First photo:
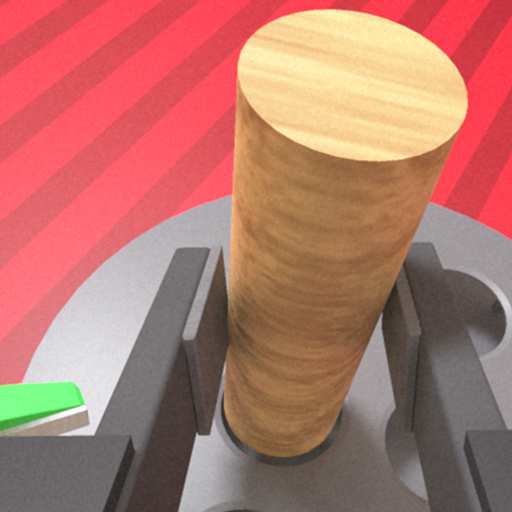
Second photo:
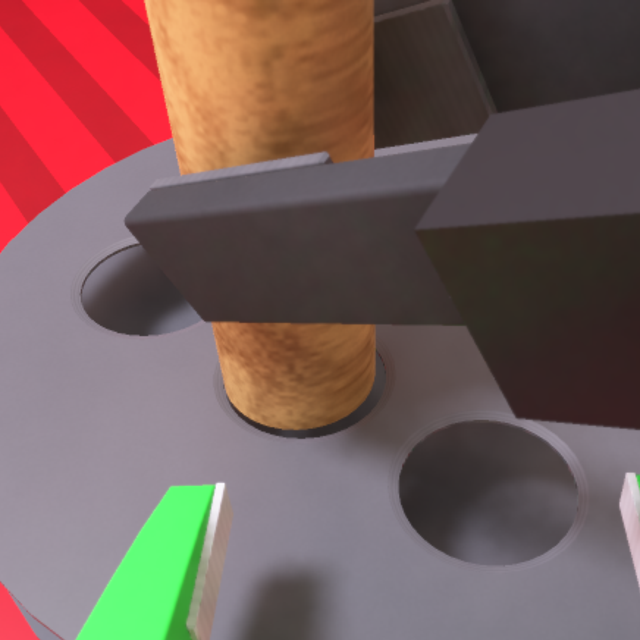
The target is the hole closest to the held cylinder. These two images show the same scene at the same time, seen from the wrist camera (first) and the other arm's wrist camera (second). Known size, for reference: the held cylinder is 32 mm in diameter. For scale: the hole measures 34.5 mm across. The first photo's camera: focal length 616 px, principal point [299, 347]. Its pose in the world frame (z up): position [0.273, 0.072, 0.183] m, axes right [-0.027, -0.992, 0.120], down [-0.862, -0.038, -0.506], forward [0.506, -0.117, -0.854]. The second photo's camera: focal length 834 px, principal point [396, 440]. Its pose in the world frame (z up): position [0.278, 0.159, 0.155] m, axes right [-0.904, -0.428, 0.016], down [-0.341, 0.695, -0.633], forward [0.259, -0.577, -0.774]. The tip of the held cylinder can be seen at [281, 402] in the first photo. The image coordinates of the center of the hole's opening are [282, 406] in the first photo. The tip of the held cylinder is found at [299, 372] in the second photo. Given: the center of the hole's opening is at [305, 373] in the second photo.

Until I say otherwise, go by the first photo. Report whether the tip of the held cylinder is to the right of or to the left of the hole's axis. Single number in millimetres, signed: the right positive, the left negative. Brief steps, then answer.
Lower end at [281, 402], hole at [282, 406]
Gap along the axis ≈ 0.2 mm
Pushed straight in, it lands at [281, 403]
Its miss has a component of 2.1 px to the left
Scale that way ≈ 3.56 px/mm
Offset = 2.1 / 3.56 = 0.6 mm
Final answer: -0.6
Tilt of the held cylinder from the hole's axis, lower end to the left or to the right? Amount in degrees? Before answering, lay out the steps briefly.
Lower end at [281, 402]
50 mm back along its center line: [304, 301]
If it were straight, that would be at [303, 301]
The difference has a component of 0.6 px to the right
At about 4.73 px/mm, that's 0.6 / 4.73 = 0.1 mm
Its top leans asin(0.1 / 50) = 0° that way
Final answer: 0°
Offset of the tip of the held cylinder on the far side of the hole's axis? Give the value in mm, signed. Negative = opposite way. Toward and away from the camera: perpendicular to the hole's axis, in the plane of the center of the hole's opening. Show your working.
The first photo: lower end at [281, 402], hole at [282, 406]
The second photo: lower end at [299, 372], hole at [305, 373]
Let g be the gap along the axis, d the offset away from the first photo's camera, and s the offset to the right in the first photo
s ≈ -0.6 mm
In the first photo it looks 0.9 mm out along the axis: 0.43 g + 0.9 d = 0.9
In the second photo it looks 0.3 mm out along the axis: 0.7 g + 0.51 d + 0.5 s = 0.3
Solving: g = 0.2 mm, d = 0.9 mm
Final answer: 0.9
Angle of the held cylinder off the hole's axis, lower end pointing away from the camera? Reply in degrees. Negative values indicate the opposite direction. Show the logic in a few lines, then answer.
If it were straight, the held cylinder would be seen about 26° from end-on
It's seen about 26° from end-on
Its top leans 26 - 26 = 0°
Final answer: 0
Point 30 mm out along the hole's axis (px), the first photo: [294, 353]
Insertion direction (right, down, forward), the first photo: [-0.12, 0.51, 0.85]
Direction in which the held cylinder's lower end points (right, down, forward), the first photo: [-0.12, 0.51, 0.85]
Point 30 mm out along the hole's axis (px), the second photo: [294, 260]
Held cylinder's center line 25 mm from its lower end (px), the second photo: [290, 280]
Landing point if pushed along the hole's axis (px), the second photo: [299, 373]
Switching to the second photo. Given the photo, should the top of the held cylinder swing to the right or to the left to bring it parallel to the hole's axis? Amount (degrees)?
0°
